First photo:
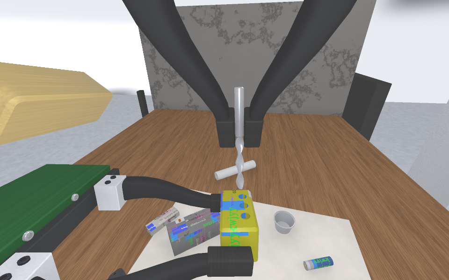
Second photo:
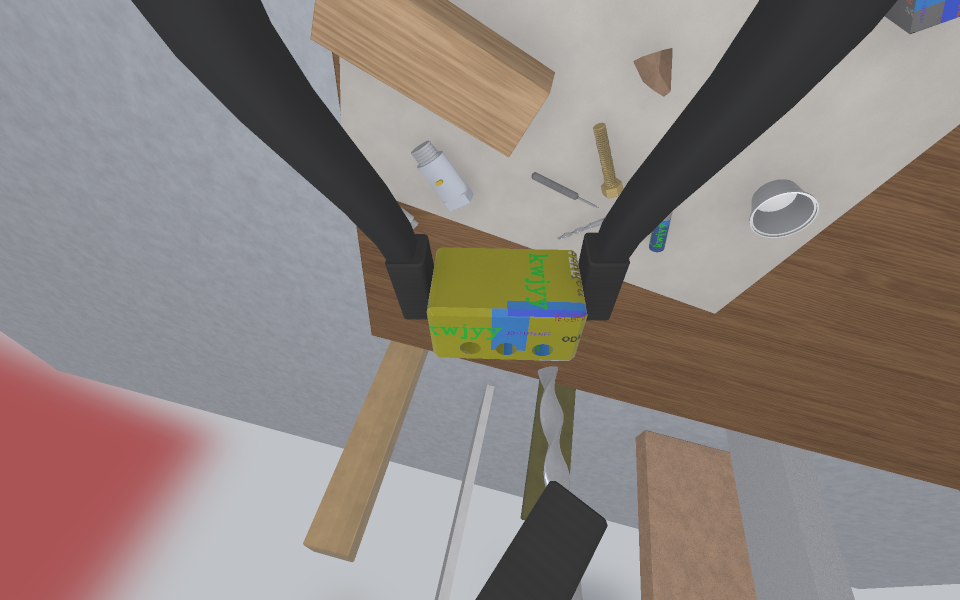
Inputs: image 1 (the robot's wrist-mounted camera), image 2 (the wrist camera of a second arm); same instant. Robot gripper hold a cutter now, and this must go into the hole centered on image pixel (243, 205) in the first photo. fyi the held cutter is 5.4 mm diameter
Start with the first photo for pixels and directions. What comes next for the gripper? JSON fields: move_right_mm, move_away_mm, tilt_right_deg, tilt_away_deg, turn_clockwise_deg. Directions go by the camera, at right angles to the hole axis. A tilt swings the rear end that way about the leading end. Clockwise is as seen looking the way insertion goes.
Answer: {"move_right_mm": 2.5, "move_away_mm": -10.1, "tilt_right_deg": 0, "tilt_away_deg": 0, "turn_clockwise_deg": 0}
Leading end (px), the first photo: (239, 187)
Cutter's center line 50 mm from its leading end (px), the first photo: (239, 113)
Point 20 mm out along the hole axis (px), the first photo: (243, 177)
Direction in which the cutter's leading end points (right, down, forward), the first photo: [0.03, 0.95, 0.30]
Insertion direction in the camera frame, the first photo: [0.03, 0.95, 0.30]
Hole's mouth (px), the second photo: (506, 349)
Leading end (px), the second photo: (547, 369)
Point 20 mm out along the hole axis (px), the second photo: (506, 420)
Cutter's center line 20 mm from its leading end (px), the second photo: (554, 449)
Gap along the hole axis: 6.9 mm
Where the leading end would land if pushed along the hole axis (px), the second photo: (546, 346)
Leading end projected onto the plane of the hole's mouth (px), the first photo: (239, 196)
